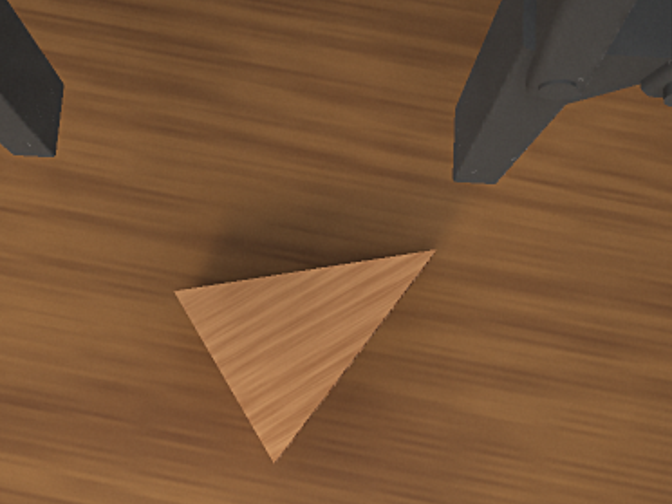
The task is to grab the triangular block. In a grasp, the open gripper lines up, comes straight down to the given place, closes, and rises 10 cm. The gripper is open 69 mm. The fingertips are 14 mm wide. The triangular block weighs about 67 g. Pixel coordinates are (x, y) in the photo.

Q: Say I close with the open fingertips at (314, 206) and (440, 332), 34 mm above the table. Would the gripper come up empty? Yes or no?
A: Yes
